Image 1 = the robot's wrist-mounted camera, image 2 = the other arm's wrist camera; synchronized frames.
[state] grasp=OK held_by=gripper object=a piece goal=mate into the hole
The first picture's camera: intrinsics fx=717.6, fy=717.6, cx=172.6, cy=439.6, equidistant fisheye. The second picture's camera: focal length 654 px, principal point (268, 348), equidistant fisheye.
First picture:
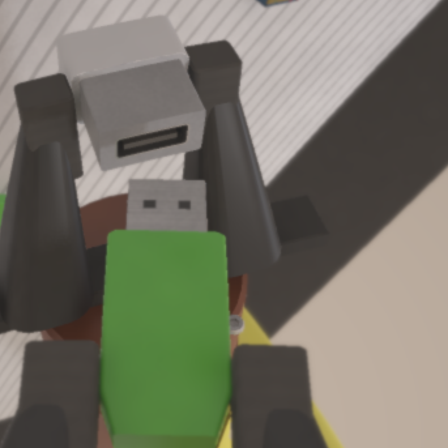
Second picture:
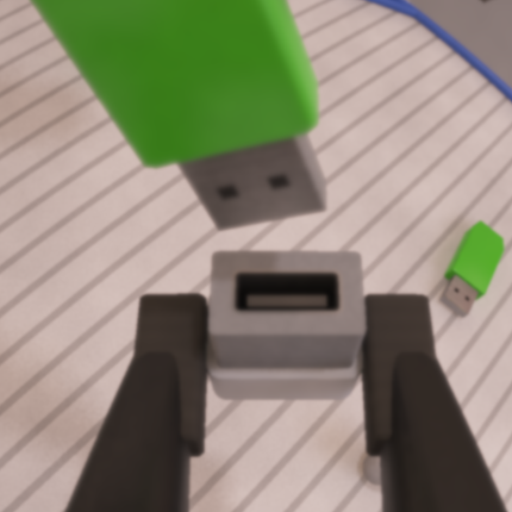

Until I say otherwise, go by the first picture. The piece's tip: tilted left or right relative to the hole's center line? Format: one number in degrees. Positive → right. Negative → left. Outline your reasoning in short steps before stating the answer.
Tip at (166, 188)
30 mm back along its center line: (165, 347)
If it were straight, that would be at (231, 354)
The difference has a component of 57.6 px left
At about 7.13 px/mm, that's 57.6 / 7.13 = 8.1 mm
Its back end leans asin(8.1 / 30) = 16° that way, so its tip points right
So: 16

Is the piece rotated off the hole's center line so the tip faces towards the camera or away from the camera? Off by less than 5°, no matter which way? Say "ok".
away

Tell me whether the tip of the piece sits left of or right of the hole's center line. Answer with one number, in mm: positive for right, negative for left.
-0.8

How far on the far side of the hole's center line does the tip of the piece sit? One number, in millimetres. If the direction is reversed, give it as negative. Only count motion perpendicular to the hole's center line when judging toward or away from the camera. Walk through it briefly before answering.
The first picture: tip at (166, 188), hole at (152, 141)
The second picture: tip at (272, 206), hole at (287, 291)
Let g be the gap along the axis, d the offset away from the first picture's camera, and s the offset to the right in the first picture
s ≈ -0.8 mm
In the first picture it looks 7.9 mm out along the axis: 0.81 g + 0.58 d = 7.9
In the second picture it looks 8.9 mm out along the axis: 0.42 g - 0.86 d + 0.29 s = 8.9
Solving: g = 12.9 mm, d = -4.3 mm
So: -4.3
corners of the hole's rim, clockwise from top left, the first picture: (116, 140), (188, 124), (186, 142), (117, 158)
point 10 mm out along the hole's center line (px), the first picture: (170, 185)
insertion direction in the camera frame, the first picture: [-0.32, -0.92, 0.22]
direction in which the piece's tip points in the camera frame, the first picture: [0.00, -0.91, 0.41]
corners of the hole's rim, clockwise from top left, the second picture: (235, 272), (338, 272), (340, 311), (234, 311)
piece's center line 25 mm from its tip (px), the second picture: (174, 16)
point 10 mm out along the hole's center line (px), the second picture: (289, 252)
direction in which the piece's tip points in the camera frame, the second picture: [0.32, 0.47, 0.82]
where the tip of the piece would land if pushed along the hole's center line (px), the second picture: (271, 261)
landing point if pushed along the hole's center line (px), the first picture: (142, 129)

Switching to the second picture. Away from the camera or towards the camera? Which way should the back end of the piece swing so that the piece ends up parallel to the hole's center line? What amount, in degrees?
towards, 9°
